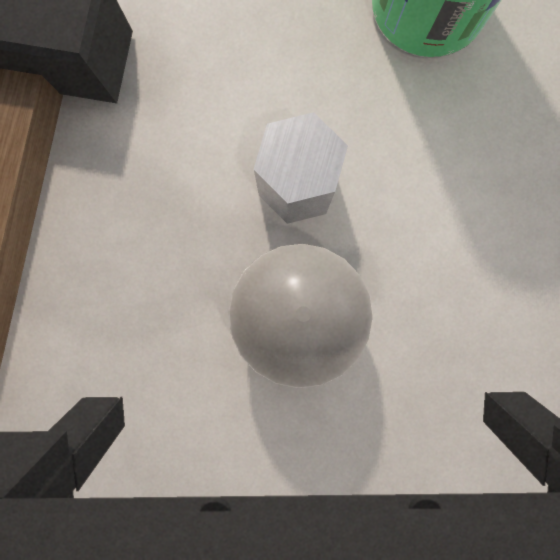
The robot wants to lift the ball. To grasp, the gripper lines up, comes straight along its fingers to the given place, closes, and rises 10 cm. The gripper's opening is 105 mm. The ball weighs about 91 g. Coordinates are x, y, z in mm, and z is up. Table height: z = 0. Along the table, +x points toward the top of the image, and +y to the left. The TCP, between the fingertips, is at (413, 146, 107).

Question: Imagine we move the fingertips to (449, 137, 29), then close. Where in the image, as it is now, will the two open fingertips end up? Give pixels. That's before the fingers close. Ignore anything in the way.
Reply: (204, 301) and (423, 298)

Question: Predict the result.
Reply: It's held firmly, and lifts cleanly.

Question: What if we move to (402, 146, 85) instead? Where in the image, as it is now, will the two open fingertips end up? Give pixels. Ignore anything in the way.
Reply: (145, 432) and (455, 429)

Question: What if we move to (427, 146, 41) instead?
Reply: (179, 349) and (413, 346)

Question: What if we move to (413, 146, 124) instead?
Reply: (98, 425) and (515, 420)
